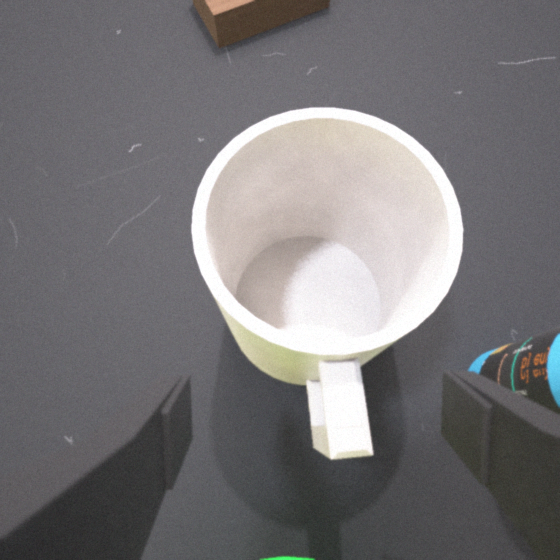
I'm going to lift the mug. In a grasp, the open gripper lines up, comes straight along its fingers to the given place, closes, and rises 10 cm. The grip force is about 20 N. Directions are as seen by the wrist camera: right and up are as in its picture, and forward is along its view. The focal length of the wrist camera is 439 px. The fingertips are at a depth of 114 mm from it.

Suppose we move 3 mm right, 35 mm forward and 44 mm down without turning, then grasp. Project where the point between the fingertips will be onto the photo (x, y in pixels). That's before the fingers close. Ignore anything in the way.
(315, 505)

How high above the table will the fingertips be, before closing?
56 mm

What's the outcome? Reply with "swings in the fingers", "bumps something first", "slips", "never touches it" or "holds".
never touches it
